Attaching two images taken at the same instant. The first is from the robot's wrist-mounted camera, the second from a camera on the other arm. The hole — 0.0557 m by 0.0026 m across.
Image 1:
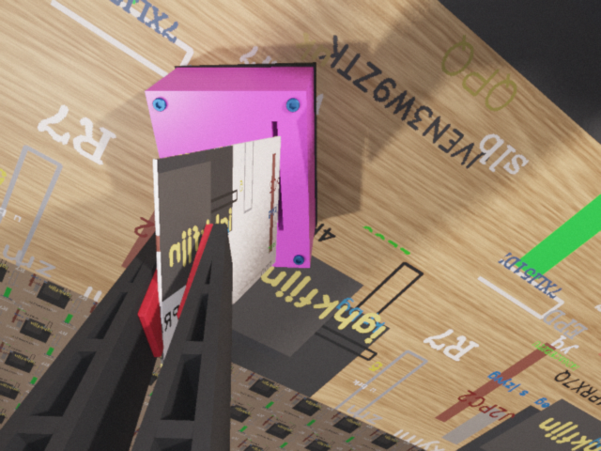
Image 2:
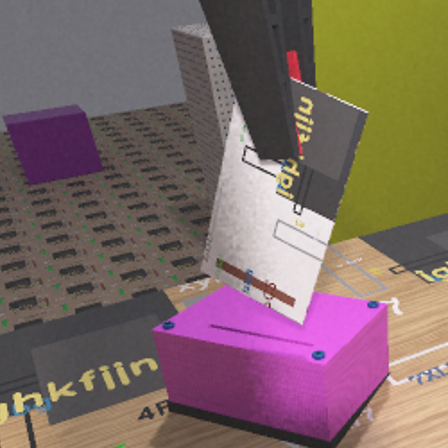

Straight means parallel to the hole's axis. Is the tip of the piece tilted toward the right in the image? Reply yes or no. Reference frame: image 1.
yes
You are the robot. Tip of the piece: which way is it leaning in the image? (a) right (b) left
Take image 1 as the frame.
a
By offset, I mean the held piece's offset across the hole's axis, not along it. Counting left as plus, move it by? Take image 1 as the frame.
2 mm
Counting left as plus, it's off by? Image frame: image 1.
-2 mm
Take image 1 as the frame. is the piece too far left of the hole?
no
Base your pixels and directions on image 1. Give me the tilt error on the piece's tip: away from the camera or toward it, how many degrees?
Away from the camera, 14°
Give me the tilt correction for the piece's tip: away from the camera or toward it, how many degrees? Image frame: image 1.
Toward the camera, 14°
